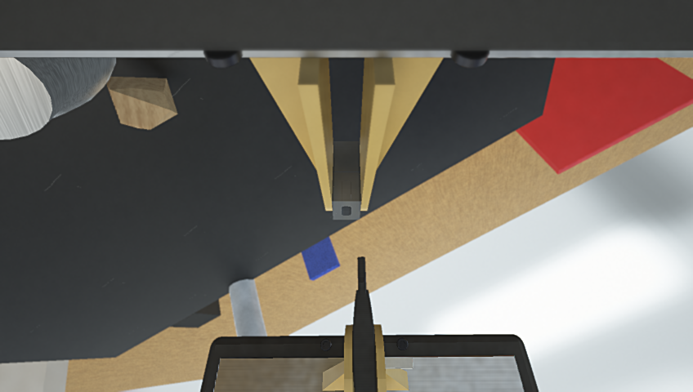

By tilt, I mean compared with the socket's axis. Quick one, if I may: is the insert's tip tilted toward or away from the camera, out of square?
Away
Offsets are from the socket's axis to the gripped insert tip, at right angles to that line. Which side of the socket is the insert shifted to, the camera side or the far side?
The far side, 7.8 mm.
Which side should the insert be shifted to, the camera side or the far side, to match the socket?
The camera side, 7.8 mm.
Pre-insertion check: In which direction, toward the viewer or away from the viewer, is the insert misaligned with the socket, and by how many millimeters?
Away from the viewer, 7.8 mm
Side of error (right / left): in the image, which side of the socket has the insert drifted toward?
Right
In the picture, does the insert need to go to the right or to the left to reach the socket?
It needs to go to the left.
